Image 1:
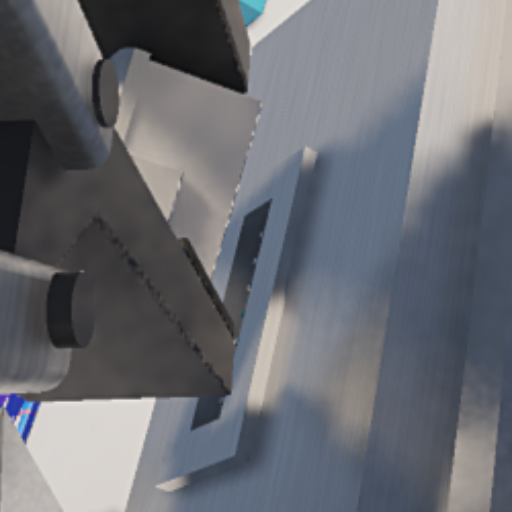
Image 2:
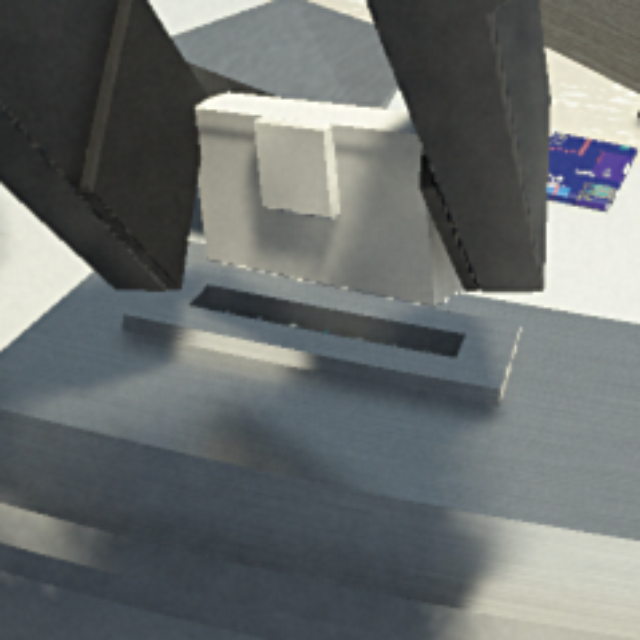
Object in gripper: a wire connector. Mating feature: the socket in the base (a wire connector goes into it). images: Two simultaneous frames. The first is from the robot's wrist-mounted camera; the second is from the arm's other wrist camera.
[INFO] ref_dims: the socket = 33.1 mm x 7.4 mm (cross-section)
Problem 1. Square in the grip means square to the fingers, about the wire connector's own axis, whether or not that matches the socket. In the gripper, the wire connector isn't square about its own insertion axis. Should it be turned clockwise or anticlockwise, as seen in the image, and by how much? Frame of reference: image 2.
anticlockwise, 26°
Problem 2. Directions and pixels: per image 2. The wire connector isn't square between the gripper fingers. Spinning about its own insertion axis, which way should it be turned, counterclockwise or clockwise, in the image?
counterclockwise
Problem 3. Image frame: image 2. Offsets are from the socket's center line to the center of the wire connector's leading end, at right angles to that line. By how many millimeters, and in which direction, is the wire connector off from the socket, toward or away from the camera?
13.0 mm toward the camera
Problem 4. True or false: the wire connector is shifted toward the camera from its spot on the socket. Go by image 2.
True
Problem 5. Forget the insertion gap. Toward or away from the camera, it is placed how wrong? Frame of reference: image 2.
Too much toward the camera
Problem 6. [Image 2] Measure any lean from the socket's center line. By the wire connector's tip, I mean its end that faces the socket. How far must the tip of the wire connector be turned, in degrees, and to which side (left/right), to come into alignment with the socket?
11 degrees, left
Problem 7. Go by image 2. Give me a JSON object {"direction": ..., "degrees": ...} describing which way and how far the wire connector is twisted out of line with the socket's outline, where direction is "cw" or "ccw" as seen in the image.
{"direction": "cw", "degrees": 26}
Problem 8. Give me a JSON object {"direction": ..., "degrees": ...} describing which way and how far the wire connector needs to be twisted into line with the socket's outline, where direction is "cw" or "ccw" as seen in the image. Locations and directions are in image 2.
{"direction": "ccw", "degrees": 26}
